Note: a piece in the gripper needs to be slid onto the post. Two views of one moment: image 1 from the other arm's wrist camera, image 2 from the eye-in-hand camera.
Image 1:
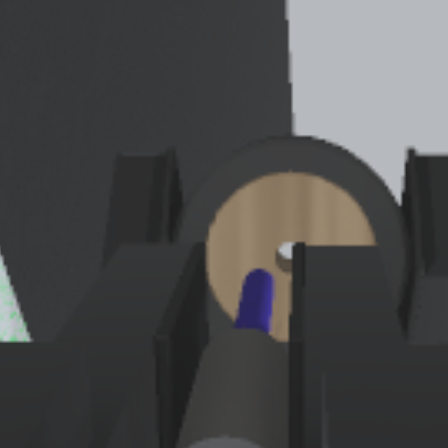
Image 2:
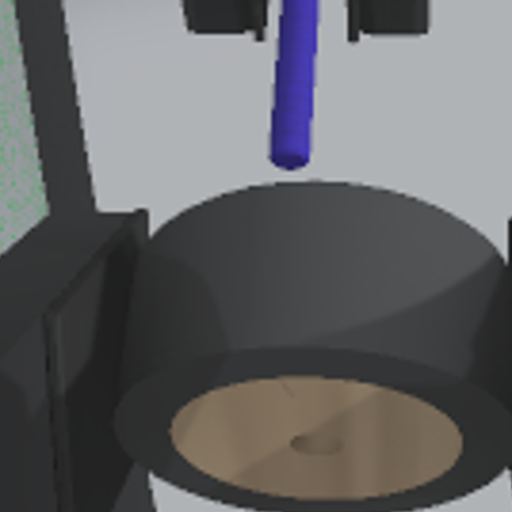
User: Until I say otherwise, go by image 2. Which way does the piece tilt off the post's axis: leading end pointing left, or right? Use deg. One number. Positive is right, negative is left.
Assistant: 1

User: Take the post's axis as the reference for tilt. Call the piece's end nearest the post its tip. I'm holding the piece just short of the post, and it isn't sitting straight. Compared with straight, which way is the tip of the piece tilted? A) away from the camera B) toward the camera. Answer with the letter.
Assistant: A

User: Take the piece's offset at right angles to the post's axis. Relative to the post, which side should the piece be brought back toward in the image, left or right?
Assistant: Left

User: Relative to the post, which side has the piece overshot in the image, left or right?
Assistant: Right
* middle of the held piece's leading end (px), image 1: (290, 258)
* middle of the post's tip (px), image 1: (259, 282)
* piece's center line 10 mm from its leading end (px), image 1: (291, 248)
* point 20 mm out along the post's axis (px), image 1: (265, 244)
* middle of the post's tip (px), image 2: (288, 161)
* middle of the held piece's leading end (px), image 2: (324, 287)
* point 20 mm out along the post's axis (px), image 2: (275, 376)
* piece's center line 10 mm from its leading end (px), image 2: (318, 396)
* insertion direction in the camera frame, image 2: [0.02, -0.87, 0.50]
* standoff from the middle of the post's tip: 12.1 mm
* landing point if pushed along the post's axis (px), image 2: (329, 162)
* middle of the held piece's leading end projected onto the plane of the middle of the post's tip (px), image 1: (289, 282)
